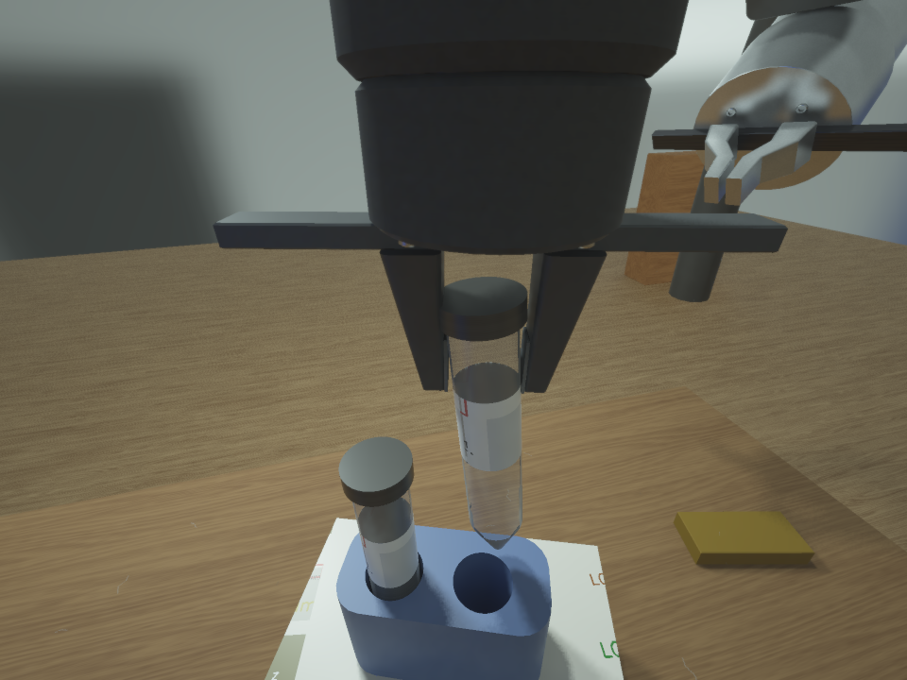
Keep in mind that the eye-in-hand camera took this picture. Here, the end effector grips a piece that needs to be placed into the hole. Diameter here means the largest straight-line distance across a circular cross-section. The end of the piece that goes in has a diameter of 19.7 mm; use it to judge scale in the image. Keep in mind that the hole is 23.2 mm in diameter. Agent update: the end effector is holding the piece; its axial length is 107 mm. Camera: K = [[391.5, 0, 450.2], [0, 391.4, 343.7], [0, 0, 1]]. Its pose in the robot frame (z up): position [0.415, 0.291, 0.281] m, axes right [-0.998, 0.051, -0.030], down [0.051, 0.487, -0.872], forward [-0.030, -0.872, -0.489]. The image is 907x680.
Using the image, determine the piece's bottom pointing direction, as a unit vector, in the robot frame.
[-0.07, -0.03, -1.00]
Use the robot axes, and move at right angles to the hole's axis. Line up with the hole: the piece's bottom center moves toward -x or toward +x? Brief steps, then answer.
Move to the right ≈ -5.3 mm, along [-0.99, 0.17, 0.00]
Move away from the viewer ≈ -9.8 mm, along [-0.17, -0.99, 0.00]
x: -5.3 × -0.99 + -9.8 × -0.17 = 6.9 mm
So: +x
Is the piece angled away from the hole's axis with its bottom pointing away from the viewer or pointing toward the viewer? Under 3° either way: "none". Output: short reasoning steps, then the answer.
Bottom at (497, 543)
50 mm back along its center line: (491, 454)
If it were straight, that would be at (501, 449)
The difference has a component of 4.5 px toward the viewer
At about 2.19 px/mm, that's 4.5 / 2.19 = 2.1 mm
Its rear end leans asin(2.1 / 50) = 2° that way, so its bottom points away from the viewer
So: none
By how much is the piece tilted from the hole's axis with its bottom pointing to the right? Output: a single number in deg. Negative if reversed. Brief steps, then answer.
Bottom at (497, 543)
50 mm back along its center line: (491, 454)
If it were straight, that would be at (501, 449)
The difference has a component of 10.5 px to the left
At about 3.04 px/mm, that's 10.5 / 3.04 = 3.5 mm
Its rear end leans asin(3.5 / 50) = 4° that way, so its bottom points to the right
So: 4
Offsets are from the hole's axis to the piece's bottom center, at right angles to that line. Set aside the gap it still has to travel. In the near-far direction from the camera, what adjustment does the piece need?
Move it nearer the camera.
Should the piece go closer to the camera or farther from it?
Closer
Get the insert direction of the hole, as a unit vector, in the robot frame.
[0.00, 0.00, -1.00]
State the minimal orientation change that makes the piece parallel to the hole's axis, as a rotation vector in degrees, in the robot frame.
[2, -4, 0]
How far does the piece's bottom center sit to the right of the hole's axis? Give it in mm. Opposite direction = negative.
5.3
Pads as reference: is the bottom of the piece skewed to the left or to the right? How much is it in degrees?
right, 6°
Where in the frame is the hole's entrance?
(482, 581)
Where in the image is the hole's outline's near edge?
(481, 613)
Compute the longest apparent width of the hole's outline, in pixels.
62 px
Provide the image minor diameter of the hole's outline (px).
59 px
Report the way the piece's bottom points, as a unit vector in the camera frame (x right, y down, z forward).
[0.10, 0.85, 0.51]
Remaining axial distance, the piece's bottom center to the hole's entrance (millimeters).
9.5 mm
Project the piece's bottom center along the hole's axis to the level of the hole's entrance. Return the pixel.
(497, 558)
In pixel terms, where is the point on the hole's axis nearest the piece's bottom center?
(483, 566)
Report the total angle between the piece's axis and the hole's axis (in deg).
5°
